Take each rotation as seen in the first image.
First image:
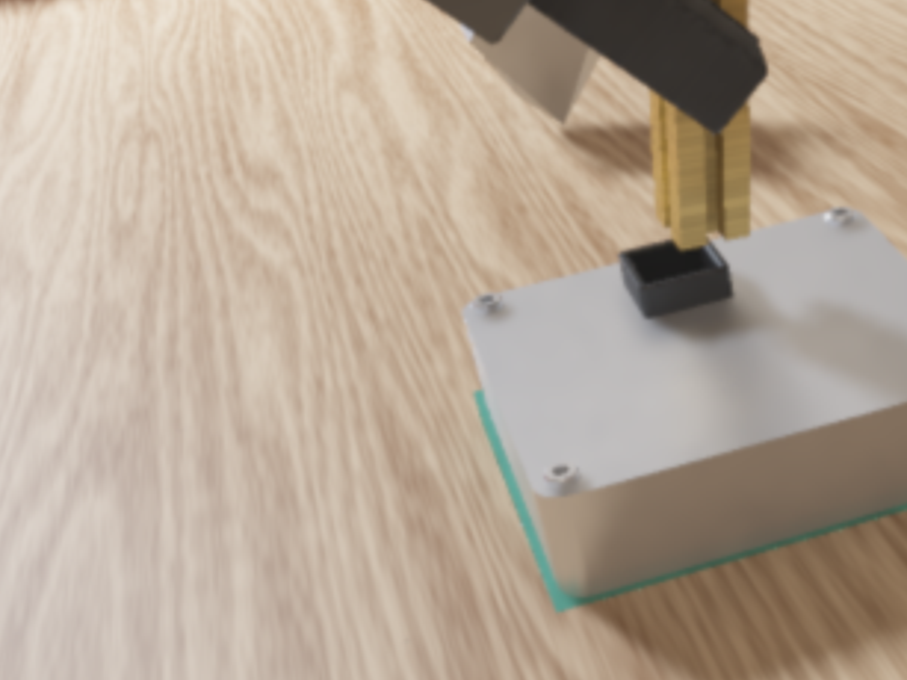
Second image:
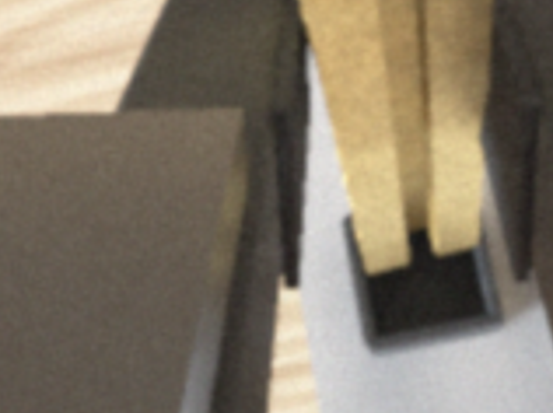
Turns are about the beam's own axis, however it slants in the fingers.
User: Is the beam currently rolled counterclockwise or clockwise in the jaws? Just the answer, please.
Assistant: Counterclockwise

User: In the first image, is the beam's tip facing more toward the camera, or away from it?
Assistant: Away

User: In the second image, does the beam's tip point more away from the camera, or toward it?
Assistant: Away
